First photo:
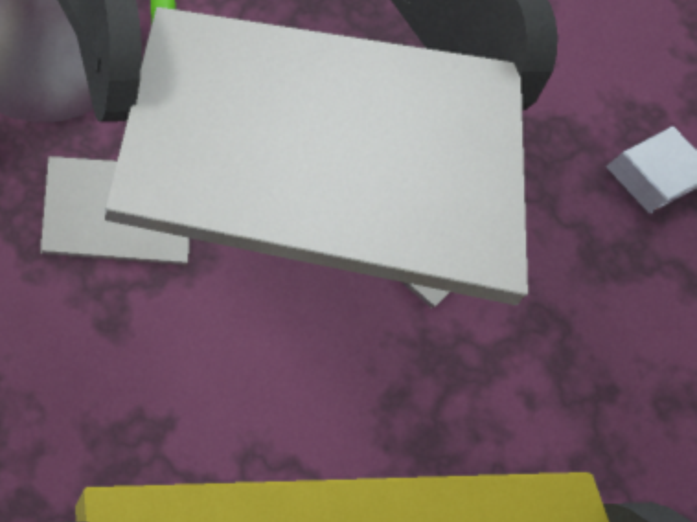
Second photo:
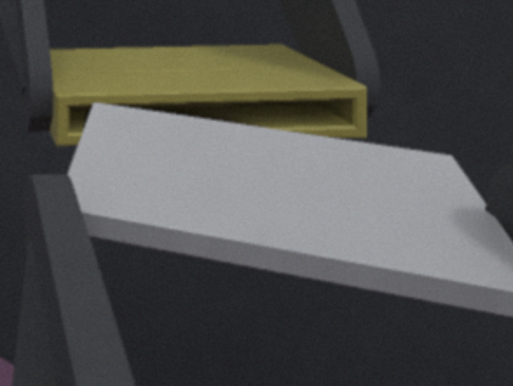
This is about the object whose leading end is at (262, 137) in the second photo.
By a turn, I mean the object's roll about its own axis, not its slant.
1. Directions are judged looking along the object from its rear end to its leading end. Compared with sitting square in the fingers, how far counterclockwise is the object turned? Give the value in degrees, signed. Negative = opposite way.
-4
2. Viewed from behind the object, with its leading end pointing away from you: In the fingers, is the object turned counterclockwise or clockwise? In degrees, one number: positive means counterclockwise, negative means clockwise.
-4
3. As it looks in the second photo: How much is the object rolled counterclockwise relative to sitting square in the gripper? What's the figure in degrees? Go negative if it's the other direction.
-4
